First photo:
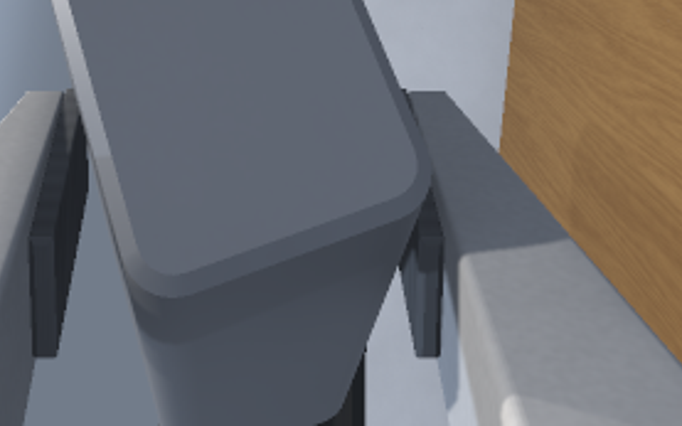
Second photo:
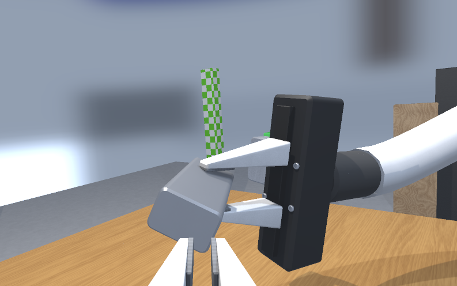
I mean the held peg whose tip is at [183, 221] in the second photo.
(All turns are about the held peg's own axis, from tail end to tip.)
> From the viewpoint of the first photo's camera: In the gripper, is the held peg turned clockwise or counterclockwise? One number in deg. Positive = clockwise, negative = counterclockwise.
-18.9

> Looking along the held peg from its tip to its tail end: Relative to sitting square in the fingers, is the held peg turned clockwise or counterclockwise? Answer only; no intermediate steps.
clockwise

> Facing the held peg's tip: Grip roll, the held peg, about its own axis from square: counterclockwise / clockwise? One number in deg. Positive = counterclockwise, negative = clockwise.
-18.9
